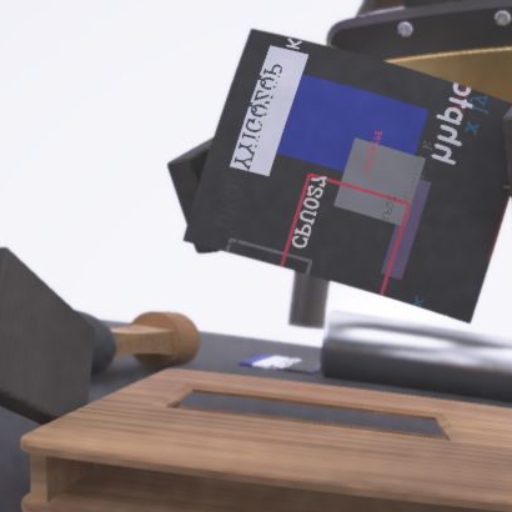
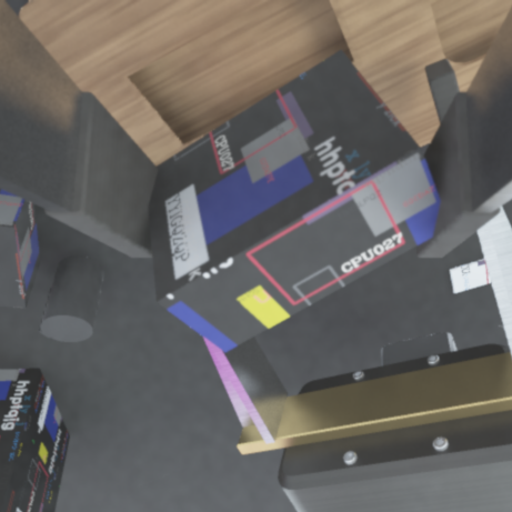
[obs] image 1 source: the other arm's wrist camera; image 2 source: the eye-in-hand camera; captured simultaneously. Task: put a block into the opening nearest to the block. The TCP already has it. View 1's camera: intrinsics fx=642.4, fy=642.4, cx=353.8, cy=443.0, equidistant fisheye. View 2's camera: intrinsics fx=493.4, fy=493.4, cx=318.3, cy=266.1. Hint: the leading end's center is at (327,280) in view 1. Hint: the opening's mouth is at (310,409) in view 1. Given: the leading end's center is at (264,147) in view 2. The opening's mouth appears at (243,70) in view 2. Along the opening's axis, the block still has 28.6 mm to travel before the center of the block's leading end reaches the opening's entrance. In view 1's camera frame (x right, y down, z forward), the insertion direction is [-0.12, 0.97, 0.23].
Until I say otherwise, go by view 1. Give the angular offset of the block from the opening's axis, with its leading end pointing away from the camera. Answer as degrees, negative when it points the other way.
1
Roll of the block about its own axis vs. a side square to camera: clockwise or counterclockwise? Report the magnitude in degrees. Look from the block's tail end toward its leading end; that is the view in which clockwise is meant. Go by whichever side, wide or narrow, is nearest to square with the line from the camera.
1° clockwise
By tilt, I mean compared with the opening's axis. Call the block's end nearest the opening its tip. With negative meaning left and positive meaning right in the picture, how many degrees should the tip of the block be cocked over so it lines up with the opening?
10°
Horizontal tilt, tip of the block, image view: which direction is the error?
Left
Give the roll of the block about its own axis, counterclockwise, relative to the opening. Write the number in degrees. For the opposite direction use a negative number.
1
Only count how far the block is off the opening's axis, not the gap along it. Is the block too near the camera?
Yes
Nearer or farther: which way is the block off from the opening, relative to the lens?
Nearer
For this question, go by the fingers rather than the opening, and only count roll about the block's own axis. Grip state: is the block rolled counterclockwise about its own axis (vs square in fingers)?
yes
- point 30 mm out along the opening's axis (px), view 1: (326,274)
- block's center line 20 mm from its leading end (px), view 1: (355,188)
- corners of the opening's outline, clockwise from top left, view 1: (163,404), (193,385), (436,414), (452,438)
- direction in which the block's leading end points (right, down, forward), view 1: [-0.29, 0.93, 0.23]
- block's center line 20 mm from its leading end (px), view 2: (282,192)
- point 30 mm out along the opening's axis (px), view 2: (246,129)
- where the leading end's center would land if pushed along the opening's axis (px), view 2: (258,90)
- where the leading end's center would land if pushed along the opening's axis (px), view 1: (311,416)
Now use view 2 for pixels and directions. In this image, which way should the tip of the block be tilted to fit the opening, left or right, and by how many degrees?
Right, 9 degrees
